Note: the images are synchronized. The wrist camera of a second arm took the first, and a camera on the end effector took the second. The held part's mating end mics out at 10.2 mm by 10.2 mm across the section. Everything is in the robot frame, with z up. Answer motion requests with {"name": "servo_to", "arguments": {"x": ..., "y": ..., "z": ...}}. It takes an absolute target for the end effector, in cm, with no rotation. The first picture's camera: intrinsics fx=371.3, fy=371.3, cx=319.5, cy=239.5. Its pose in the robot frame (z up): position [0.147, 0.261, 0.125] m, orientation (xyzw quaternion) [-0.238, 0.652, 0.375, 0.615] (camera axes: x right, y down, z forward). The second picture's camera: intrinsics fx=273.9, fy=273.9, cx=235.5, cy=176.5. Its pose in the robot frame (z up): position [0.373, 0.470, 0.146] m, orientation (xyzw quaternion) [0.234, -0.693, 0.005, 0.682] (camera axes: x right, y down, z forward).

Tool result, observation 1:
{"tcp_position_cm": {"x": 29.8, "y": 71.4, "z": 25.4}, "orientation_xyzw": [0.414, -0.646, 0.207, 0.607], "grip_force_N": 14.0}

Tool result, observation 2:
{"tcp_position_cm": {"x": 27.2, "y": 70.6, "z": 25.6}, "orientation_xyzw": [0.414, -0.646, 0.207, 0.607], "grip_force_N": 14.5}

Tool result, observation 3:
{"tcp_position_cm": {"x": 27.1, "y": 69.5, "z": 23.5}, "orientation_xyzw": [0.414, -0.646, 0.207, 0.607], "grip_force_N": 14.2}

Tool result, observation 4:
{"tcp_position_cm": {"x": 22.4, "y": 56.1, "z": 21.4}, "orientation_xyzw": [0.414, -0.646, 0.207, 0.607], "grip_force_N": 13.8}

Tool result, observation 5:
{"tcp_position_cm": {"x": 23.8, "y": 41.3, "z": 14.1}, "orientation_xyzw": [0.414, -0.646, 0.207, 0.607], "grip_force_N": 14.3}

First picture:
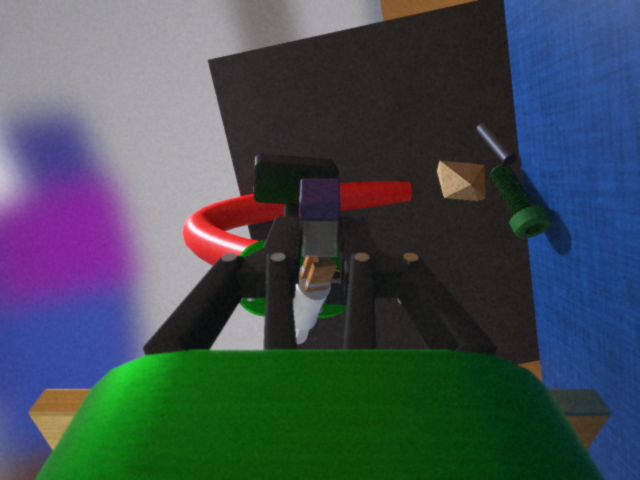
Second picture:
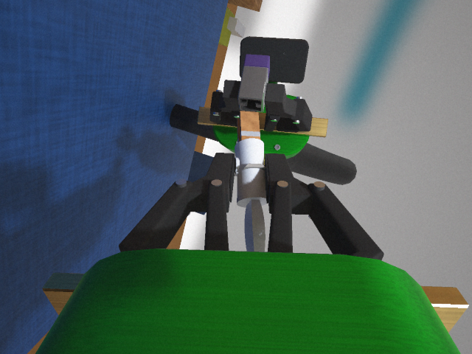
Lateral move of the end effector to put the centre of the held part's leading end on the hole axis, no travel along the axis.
{"name": "servo_to", "arguments": {"x": 23.9, "y": 41.3, "z": 14.2}}

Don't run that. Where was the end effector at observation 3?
{"x": 27.1, "y": 69.5, "z": 23.5}

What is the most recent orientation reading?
[0.414, -0.646, 0.207, 0.607]
